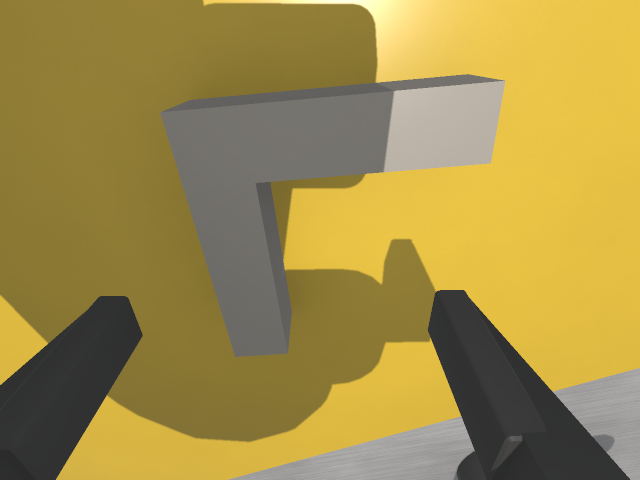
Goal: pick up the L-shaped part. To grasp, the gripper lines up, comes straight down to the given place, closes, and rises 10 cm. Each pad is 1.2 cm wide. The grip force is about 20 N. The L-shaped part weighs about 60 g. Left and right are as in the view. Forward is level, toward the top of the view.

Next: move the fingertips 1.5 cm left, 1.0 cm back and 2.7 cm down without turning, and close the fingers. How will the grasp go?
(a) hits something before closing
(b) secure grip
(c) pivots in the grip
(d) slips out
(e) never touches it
b

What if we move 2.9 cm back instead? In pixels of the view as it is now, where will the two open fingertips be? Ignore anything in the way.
(162, 386) and (415, 382)

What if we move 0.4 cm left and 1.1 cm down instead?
(140, 291) and (406, 286)

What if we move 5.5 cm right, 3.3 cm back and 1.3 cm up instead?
(346, 436) and (622, 431)

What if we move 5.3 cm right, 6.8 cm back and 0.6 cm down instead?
(332, 440) and (535, 436)
